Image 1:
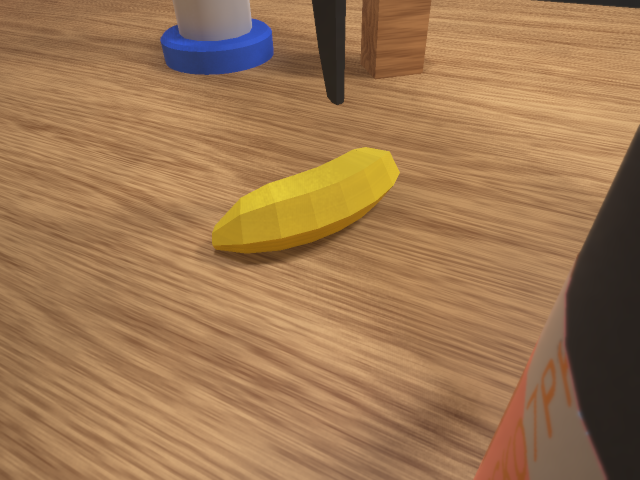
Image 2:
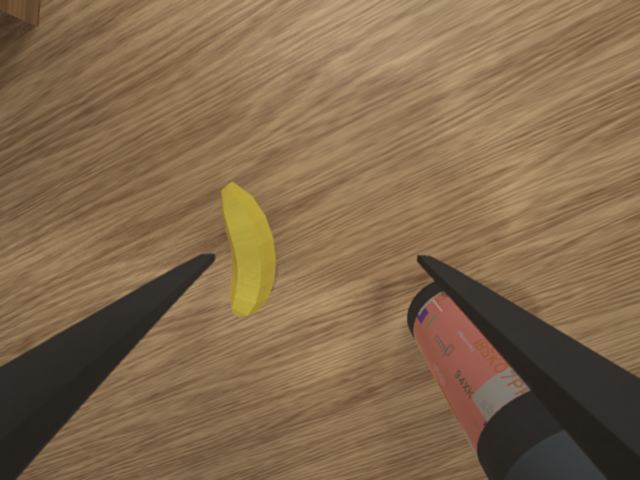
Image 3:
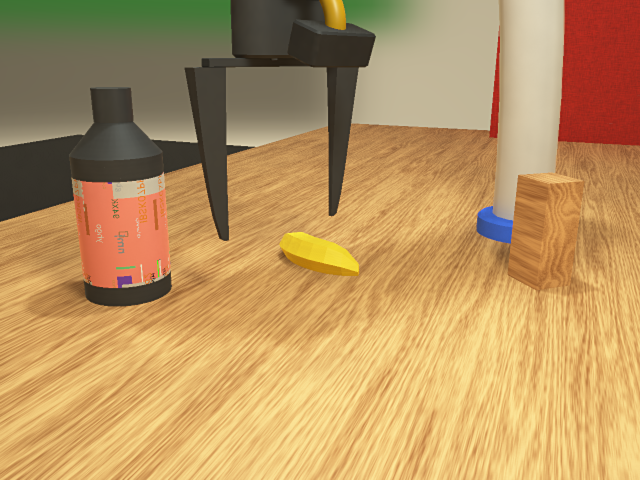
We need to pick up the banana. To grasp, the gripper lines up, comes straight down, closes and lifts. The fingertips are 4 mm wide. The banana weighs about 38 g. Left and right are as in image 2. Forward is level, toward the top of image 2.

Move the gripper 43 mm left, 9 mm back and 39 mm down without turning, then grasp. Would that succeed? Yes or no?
Yes

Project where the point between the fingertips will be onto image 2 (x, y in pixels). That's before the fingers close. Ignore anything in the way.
(254, 248)
